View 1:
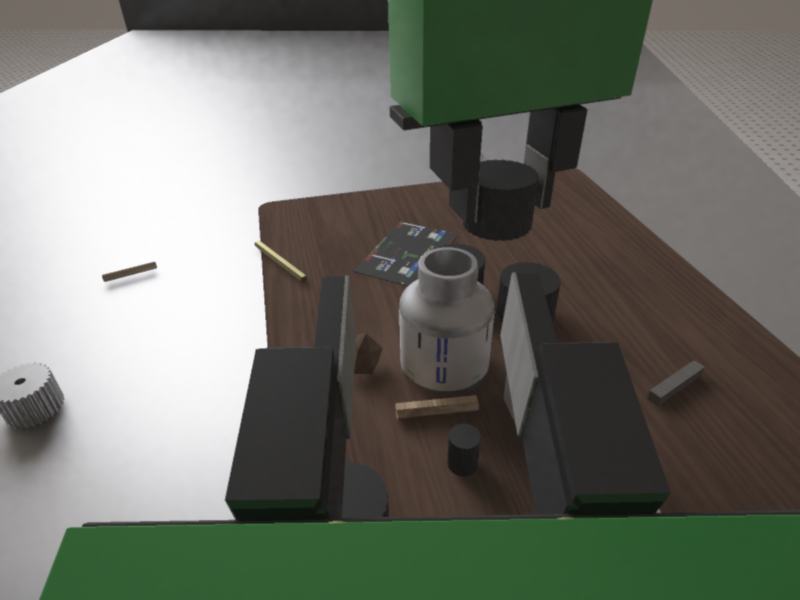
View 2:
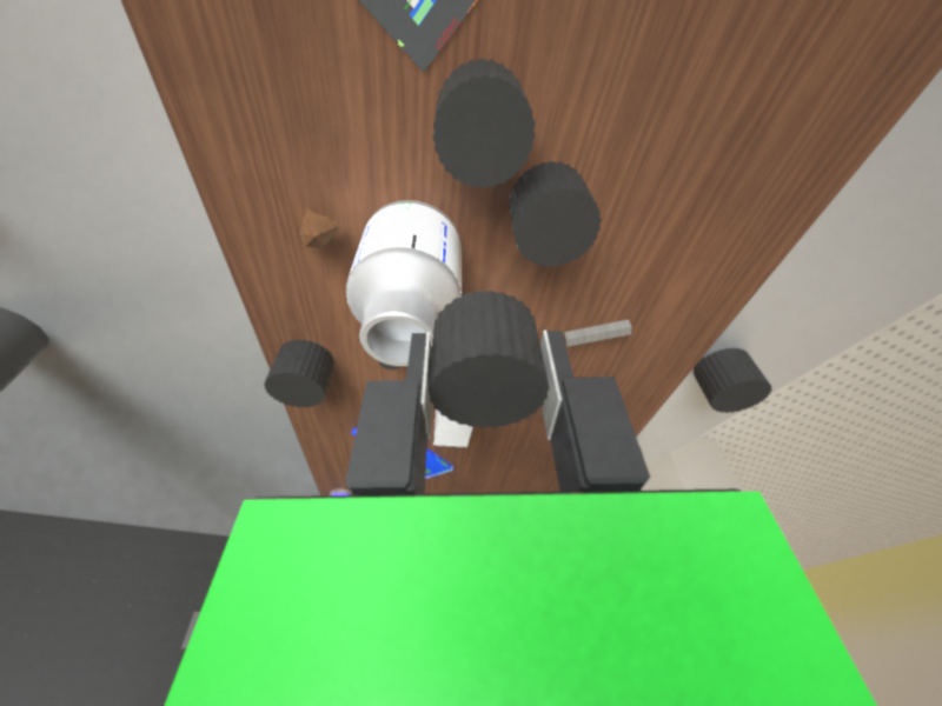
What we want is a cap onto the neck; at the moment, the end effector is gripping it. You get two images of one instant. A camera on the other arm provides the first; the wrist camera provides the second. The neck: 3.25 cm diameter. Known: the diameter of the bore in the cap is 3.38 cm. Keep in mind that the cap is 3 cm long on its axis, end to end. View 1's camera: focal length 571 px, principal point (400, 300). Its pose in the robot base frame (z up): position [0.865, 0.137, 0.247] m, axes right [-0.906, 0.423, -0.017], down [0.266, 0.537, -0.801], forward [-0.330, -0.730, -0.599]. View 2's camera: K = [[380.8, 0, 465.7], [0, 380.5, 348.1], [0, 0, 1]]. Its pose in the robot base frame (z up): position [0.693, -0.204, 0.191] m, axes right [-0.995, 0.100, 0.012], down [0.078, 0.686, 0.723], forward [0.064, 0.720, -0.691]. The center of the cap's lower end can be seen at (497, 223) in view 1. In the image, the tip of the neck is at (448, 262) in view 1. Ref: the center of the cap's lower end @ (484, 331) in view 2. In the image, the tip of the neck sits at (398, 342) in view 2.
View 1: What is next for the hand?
Move the cap 25 mm left and 30 mm towards the camera. Then push it straight on.
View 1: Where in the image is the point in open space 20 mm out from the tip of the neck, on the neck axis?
(449, 230)
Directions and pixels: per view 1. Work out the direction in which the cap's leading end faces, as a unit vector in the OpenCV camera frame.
[0.02, 0.81, 0.59]
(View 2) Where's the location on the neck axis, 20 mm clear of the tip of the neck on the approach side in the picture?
(392, 378)
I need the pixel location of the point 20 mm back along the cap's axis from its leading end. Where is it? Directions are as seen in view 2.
(487, 371)
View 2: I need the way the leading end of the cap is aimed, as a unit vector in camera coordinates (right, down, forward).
[-0.01, -0.72, 0.70]
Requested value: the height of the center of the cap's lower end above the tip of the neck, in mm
9
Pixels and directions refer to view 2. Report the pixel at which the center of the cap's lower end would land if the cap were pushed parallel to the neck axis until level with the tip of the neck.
(483, 315)
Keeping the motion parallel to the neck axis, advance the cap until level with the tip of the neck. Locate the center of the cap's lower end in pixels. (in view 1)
(495, 237)
